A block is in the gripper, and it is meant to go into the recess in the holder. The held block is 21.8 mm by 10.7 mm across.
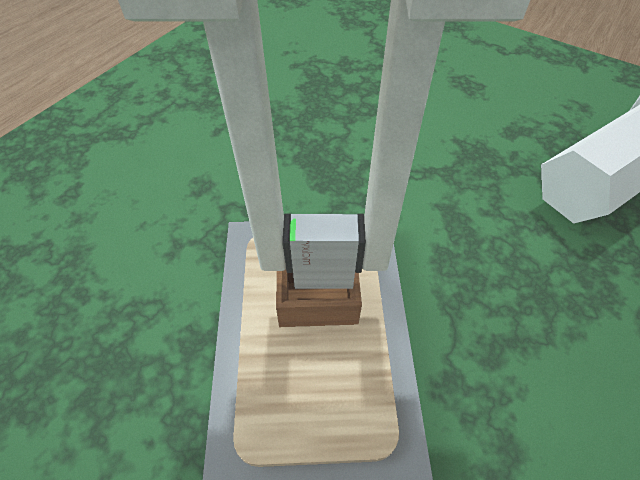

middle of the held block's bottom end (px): [323, 276]
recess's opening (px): [318, 281]
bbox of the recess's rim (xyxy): [286, 266, 350, 298]
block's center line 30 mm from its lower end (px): [324, 229]
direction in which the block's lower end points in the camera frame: [0.00, 0.56, 0.83]
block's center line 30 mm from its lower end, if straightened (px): [325, 228]
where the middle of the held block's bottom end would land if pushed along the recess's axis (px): [323, 283]
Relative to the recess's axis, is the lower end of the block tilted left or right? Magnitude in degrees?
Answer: right, 0.6 deg
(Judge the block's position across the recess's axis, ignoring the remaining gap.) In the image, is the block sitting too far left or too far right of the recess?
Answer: Right
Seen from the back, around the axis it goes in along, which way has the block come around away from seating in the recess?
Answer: Clockwise
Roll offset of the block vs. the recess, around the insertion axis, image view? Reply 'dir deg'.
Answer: cw 2.5
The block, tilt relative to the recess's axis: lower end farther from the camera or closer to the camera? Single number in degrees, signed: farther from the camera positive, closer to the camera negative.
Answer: 1.3
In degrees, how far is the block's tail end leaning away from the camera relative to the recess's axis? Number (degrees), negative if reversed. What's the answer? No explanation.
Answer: -1.3
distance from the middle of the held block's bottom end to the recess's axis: 2.3 mm
